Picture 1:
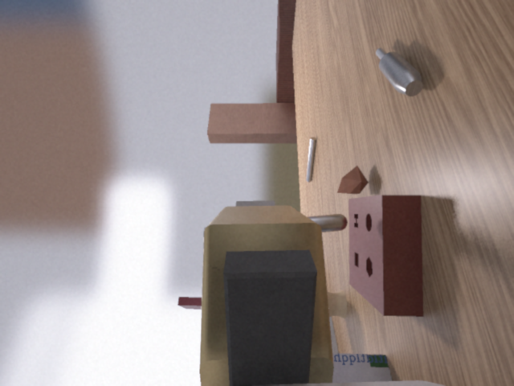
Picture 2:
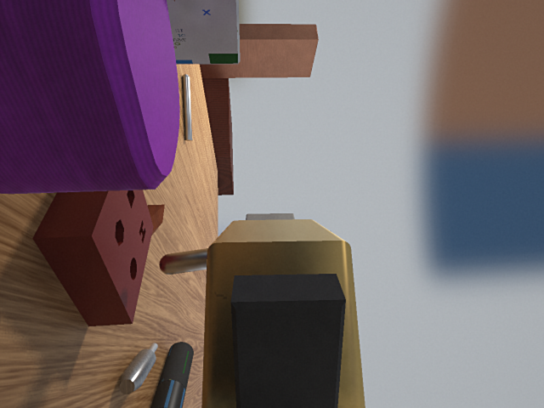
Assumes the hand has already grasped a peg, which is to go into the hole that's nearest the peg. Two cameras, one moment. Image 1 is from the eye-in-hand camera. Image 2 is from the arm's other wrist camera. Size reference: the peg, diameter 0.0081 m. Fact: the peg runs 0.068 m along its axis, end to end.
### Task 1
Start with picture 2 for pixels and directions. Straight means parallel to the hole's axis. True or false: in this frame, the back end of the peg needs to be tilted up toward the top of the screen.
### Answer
False
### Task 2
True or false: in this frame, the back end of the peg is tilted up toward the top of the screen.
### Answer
True
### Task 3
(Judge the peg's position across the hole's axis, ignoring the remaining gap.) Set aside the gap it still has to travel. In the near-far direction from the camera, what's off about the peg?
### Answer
It's too far from the camera.
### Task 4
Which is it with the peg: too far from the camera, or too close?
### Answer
Too far from the camera, 1.0 mm.
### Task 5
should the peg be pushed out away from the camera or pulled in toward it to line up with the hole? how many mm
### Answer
pulled in toward the camera, 1.0 mm
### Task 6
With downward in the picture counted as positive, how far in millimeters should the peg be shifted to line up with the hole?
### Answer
+0.7 mm
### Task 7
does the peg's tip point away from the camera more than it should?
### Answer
yes
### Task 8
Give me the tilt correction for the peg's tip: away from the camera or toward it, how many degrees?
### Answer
Toward the camera, 4°
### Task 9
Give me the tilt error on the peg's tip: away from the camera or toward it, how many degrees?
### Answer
Away from the camera, 4°
